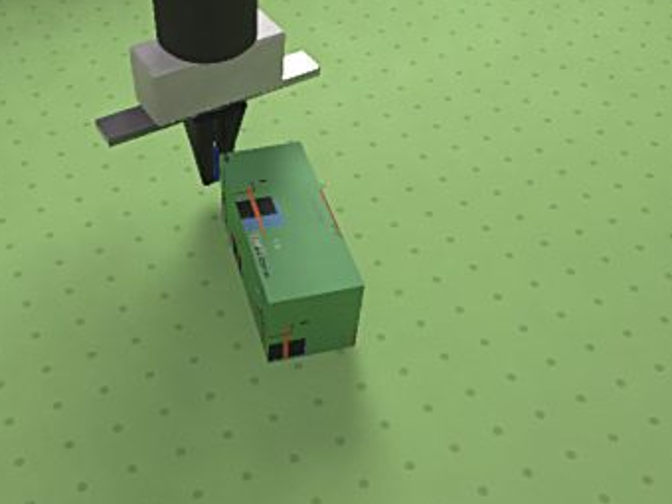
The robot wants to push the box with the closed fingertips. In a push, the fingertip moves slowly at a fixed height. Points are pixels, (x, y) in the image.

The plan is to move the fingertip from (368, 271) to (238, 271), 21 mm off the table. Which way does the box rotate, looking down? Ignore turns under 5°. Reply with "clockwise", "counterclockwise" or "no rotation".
clockwise
